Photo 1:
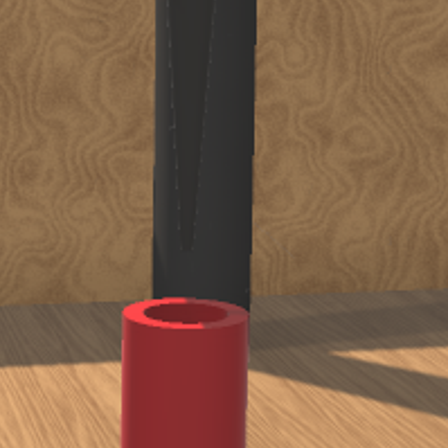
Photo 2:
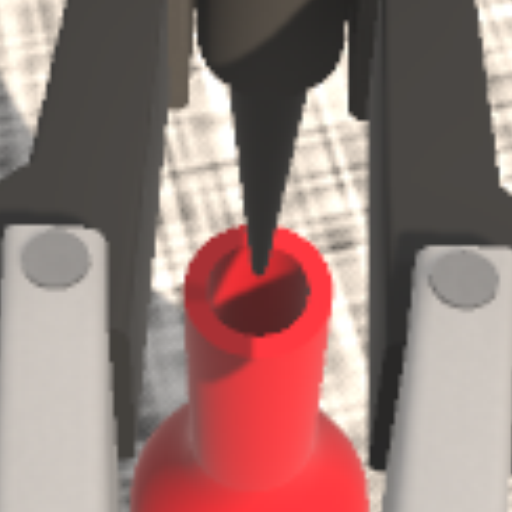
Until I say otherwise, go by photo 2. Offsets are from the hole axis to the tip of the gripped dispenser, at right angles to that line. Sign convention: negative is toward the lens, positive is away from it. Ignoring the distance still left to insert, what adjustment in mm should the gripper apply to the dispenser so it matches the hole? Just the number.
1.5
